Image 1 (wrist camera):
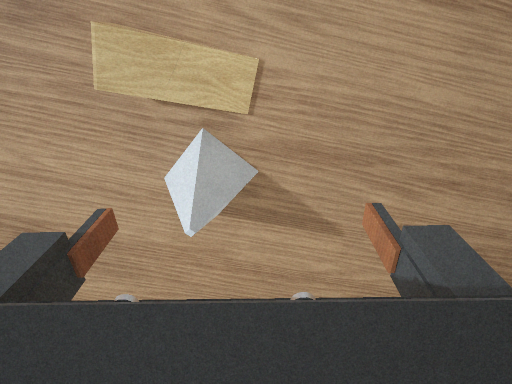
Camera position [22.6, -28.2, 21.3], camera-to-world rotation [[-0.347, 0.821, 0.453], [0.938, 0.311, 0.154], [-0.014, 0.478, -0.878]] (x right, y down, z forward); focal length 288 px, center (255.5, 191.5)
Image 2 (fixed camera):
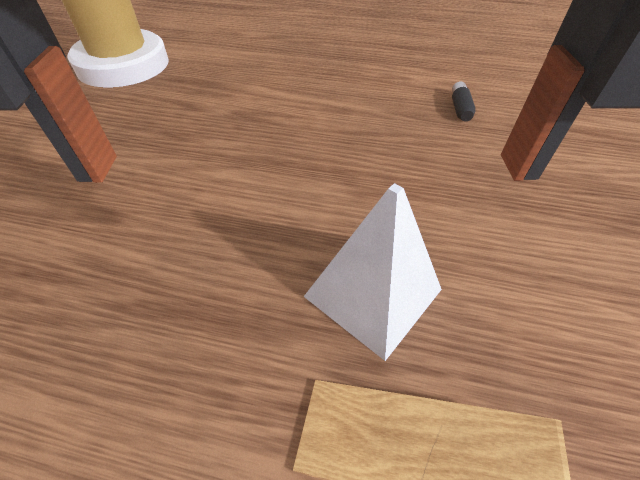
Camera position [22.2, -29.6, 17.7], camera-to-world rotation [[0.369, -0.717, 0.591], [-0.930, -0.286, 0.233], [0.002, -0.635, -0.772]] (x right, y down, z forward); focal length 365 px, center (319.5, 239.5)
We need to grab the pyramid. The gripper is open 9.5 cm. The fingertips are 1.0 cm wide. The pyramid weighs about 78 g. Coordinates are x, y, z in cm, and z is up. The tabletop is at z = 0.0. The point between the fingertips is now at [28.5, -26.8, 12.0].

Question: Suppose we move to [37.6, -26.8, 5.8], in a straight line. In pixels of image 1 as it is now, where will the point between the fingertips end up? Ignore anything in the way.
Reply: [203, 267]

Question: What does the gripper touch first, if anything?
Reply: Nothing

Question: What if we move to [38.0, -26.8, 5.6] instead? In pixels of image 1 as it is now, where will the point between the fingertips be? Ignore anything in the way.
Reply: [202, 269]

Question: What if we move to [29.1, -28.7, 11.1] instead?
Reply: [191, 200]

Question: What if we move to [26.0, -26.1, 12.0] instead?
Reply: [281, 164]

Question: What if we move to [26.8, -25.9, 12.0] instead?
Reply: [277, 186]
